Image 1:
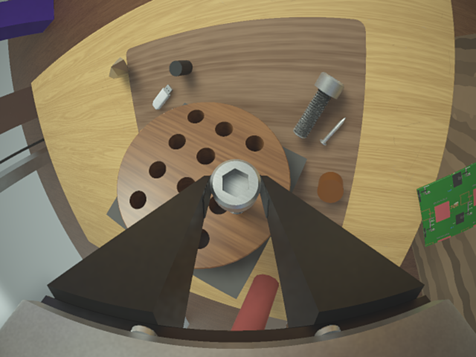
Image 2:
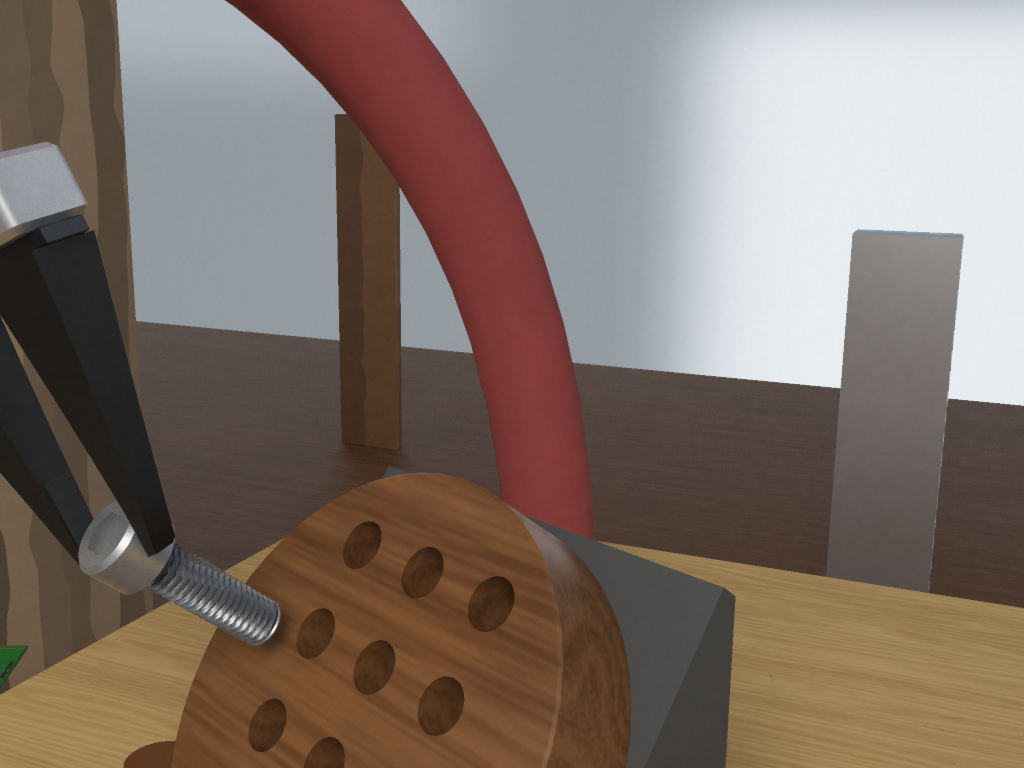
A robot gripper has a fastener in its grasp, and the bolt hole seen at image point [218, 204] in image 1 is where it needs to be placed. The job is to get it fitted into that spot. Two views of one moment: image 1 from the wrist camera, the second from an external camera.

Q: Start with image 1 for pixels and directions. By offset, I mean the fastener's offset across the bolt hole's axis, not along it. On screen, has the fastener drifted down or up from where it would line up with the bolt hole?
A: Down
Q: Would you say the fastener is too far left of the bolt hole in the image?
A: No
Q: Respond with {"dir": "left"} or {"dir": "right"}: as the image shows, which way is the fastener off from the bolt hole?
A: {"dir": "right"}
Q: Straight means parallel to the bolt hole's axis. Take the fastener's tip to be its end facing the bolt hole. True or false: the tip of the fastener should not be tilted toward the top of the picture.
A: True
